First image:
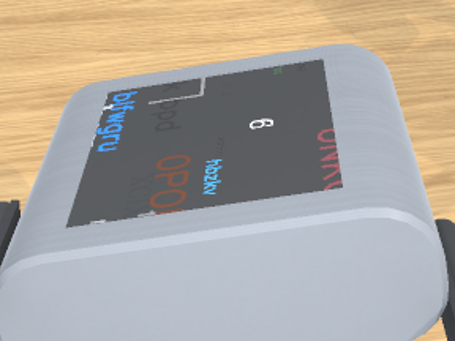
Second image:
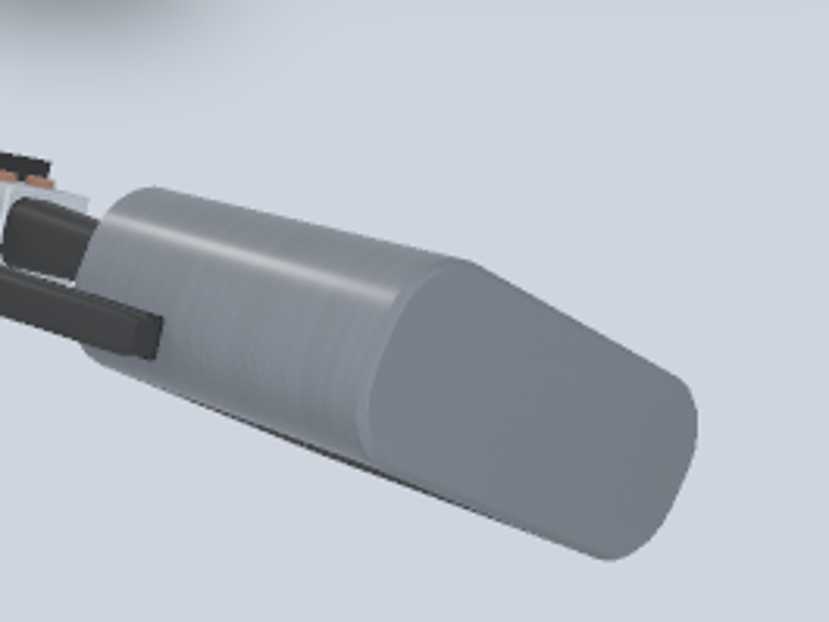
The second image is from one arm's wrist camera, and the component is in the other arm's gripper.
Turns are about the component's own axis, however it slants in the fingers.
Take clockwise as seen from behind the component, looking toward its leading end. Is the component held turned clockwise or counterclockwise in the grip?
counterclockwise
